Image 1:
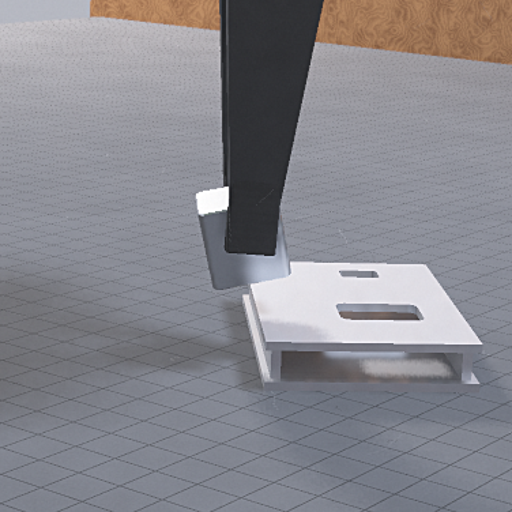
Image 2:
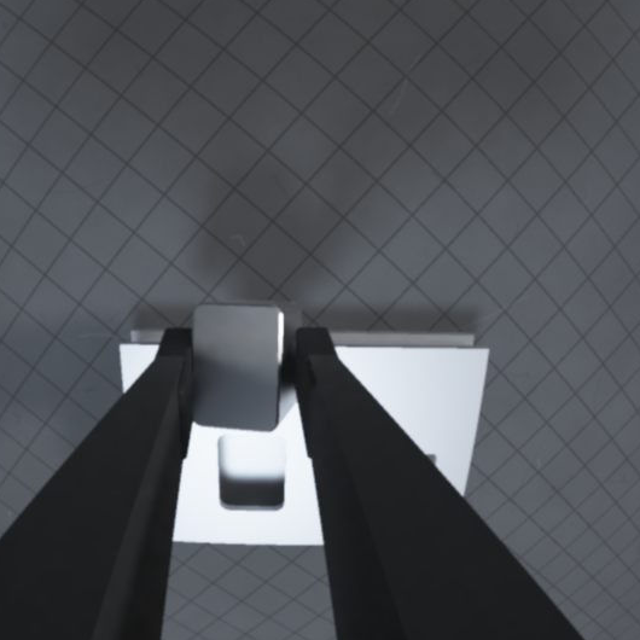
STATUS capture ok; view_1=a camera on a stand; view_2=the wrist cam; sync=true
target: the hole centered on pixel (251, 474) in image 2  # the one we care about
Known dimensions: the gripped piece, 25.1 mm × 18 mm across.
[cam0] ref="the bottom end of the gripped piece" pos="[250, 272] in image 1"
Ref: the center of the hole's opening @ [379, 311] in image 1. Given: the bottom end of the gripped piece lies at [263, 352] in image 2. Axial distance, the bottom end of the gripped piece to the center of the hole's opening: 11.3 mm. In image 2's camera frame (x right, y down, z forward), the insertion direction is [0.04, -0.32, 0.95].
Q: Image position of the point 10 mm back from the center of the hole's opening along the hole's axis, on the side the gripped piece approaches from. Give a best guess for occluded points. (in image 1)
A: [381, 281]
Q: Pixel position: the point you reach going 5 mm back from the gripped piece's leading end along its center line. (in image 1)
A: [248, 258]
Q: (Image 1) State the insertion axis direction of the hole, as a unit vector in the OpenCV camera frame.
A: [-0.04, 0.97, 0.24]
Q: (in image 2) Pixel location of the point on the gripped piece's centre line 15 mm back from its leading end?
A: [248, 360]
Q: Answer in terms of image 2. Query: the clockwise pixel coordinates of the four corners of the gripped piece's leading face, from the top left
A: [230, 301], [300, 304], [296, 404], [228, 399]
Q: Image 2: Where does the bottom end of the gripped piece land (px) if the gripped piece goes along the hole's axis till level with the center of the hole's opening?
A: [264, 338]
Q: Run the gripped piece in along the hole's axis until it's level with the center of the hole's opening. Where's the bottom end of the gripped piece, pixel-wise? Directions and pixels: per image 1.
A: [249, 307]
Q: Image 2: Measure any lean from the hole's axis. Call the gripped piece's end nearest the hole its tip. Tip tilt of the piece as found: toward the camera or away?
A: As found, the tip is tilted 12° away from the camera.
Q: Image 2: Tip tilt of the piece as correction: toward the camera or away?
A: As correction, the tip should be tilted 12° toward the camera.
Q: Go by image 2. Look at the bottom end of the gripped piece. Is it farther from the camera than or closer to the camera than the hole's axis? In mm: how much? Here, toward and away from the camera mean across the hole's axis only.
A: 41.2 mm closer
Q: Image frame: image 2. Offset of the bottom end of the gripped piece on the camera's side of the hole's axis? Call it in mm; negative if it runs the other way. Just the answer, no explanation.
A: +41.2
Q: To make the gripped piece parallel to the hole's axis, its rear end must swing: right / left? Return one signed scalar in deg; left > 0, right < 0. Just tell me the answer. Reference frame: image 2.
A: -12
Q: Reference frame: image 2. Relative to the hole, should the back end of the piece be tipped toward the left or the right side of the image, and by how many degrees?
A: Toward the right side, 12 degrees
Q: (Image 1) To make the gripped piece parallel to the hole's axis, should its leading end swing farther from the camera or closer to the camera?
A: closer
